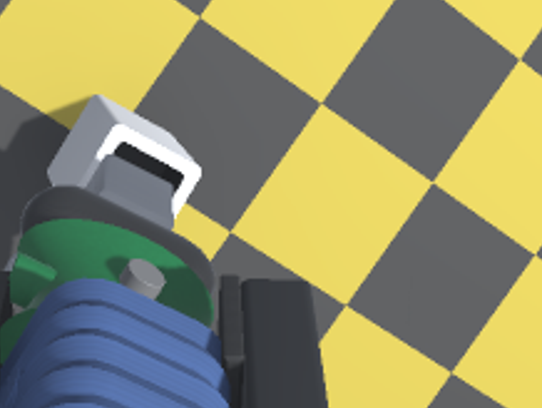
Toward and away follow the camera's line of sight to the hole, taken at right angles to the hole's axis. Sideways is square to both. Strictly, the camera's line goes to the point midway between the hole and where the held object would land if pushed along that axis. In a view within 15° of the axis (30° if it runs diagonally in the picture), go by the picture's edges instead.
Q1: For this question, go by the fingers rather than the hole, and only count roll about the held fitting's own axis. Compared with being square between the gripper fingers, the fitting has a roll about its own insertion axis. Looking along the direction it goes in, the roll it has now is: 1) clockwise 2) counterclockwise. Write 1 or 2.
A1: 1
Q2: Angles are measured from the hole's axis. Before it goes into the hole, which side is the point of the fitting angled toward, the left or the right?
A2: It's angled toward the right.
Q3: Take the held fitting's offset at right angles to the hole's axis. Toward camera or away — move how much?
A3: 1.6 mm away from the camera.
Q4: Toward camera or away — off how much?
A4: 1.6 mm toward the camera.
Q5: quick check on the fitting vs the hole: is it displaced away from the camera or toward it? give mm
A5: toward the camera, 1.6 mm
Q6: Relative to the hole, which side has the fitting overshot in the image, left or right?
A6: Left
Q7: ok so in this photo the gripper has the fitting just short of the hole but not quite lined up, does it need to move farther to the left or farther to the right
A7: farther to the right
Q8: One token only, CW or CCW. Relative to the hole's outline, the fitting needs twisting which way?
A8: CW
